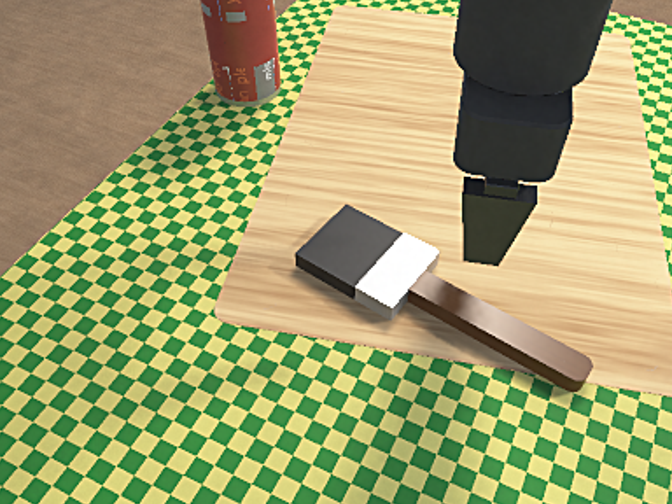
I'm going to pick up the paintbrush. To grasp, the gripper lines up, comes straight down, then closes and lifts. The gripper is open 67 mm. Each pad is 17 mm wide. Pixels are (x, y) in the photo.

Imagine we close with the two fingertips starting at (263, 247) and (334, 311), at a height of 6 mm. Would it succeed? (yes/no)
no
